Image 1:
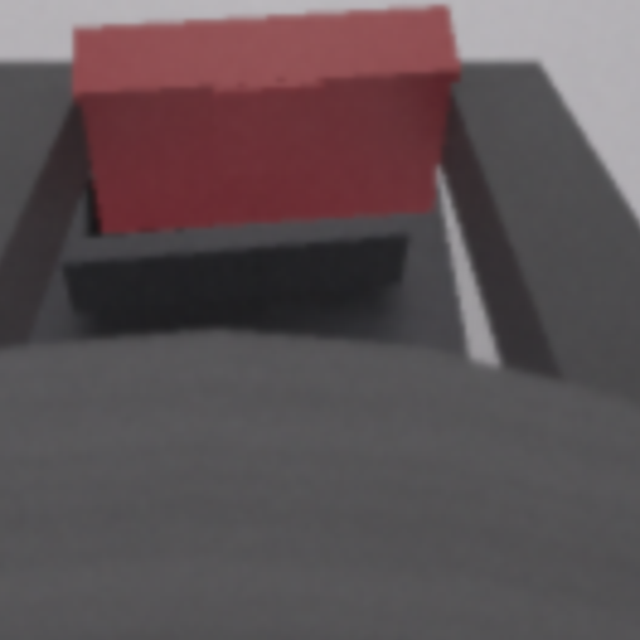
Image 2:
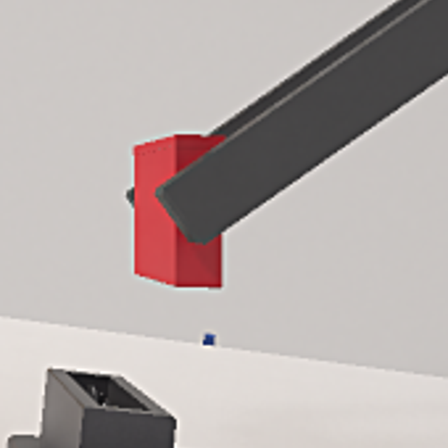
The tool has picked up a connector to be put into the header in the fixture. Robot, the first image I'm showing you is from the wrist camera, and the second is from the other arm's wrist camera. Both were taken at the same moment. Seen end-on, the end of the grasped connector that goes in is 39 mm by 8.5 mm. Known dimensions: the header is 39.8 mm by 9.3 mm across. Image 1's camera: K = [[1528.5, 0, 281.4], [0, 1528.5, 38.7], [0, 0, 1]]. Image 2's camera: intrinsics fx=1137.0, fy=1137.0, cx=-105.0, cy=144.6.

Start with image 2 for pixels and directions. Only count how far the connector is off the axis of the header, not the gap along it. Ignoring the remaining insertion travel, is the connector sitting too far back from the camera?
Yes.
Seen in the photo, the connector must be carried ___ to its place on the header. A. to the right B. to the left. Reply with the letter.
B
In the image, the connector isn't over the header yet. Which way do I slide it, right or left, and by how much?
Left, 11 mm
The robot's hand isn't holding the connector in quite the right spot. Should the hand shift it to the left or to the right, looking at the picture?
It should shift it to the left.
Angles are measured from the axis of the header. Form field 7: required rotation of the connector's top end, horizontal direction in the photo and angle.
Right, 6°
